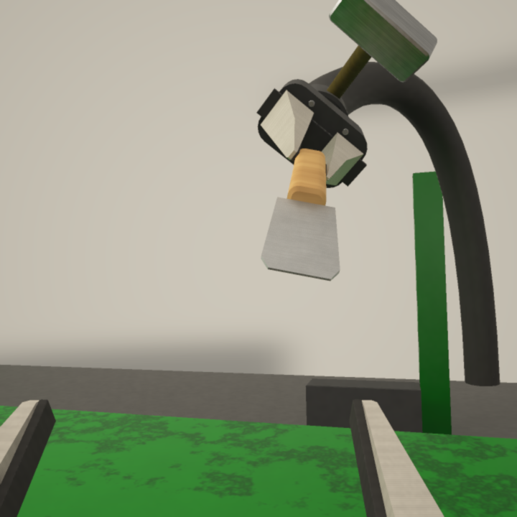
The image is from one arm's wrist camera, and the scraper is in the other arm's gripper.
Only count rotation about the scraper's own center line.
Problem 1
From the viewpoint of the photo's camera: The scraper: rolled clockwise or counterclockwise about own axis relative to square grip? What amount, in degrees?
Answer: Counterclockwise, 28.6°
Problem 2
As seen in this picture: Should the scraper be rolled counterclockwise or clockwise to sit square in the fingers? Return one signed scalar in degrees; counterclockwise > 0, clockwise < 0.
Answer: -28.6
